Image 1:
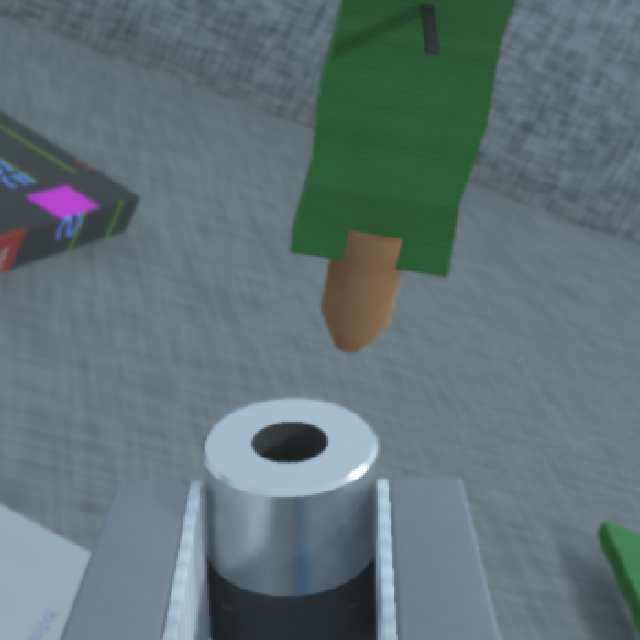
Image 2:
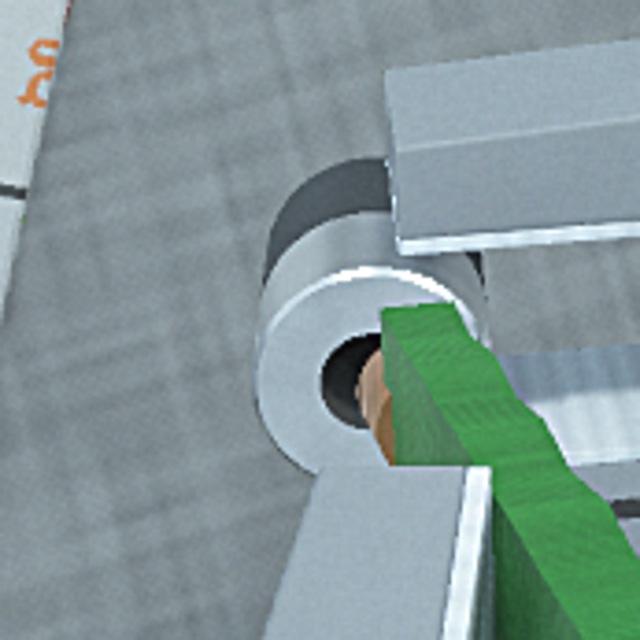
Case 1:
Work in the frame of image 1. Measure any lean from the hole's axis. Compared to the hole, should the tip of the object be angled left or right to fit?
Right.
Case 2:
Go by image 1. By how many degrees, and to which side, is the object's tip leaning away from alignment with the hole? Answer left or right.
10 degrees, left
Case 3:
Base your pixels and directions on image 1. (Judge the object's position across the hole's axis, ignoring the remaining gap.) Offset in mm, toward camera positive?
2.3 mm
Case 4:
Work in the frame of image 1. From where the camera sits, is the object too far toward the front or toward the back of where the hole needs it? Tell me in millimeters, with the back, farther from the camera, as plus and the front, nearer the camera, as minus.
-2.3 mm
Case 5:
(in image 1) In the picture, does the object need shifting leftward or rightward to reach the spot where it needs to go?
It needs shifting leftward.
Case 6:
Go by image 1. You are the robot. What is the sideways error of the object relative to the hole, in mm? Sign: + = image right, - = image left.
+5.6 mm
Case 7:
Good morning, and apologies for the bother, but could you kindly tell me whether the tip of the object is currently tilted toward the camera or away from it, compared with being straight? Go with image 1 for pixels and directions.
Away
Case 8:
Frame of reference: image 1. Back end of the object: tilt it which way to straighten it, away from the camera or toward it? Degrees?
Away from the camera, 9°
